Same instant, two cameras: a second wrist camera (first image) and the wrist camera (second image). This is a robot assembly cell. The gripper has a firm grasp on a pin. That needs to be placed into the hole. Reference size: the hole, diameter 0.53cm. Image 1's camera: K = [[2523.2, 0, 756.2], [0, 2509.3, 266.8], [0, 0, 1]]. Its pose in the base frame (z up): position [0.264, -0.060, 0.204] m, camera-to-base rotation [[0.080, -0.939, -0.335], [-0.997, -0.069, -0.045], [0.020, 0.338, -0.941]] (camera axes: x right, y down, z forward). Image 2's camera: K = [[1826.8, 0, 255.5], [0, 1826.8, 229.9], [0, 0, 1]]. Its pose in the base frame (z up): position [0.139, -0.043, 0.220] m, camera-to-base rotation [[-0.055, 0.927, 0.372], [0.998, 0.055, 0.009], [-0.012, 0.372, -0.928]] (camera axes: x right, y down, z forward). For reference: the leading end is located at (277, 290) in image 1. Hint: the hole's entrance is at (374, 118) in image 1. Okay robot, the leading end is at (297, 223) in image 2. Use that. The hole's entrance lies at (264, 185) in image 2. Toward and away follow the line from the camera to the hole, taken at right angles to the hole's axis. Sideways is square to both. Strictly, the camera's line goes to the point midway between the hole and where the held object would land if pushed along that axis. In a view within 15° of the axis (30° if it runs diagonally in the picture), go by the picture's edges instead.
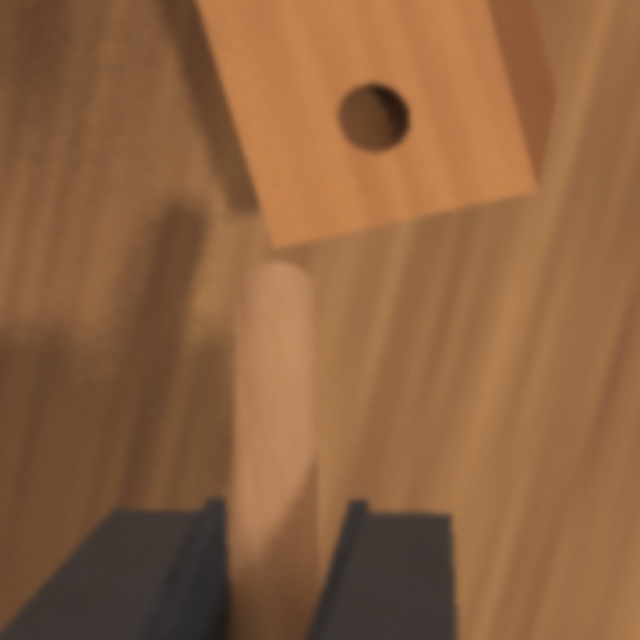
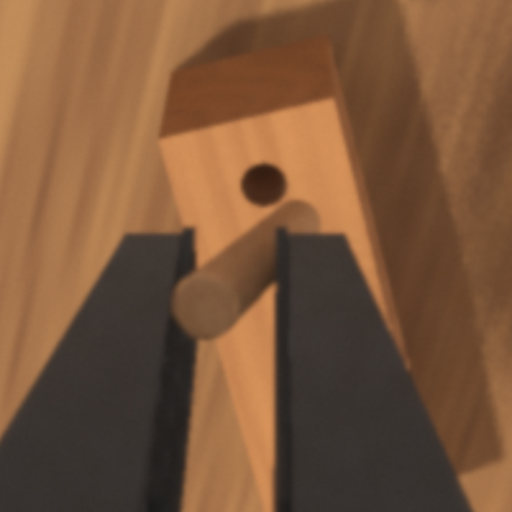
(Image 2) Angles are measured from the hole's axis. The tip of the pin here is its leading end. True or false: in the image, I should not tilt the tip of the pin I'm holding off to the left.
False
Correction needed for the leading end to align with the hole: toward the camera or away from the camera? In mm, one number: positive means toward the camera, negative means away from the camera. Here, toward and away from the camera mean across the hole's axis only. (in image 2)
-5
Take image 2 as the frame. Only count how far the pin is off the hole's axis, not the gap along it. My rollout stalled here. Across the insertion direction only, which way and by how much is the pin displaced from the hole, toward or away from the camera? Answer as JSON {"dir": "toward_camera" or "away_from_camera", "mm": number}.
{"dir": "toward_camera", "mm": 5}
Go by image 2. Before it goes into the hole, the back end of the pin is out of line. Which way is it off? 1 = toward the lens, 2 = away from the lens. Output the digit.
1
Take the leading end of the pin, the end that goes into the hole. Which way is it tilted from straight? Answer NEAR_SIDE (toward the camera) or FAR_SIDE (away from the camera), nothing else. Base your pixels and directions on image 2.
FAR_SIDE
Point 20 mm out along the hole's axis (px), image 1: (336, 203)
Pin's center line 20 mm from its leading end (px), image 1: (275, 486)
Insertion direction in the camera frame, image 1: [-0.02, -0.34, 0.94]
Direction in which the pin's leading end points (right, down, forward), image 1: [-0.15, -0.57, 0.81]
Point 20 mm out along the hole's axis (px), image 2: (262, 252)
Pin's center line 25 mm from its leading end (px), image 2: (260, 256)
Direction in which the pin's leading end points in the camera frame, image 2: [0.15, -0.12, 0.98]
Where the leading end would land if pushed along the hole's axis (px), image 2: (295, 145)
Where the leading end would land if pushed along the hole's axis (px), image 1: (328, 179)
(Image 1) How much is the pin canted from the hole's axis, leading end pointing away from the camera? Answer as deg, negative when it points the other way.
-10
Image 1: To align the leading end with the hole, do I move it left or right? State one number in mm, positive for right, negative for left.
1
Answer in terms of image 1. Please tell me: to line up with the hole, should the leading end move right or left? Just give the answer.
Right
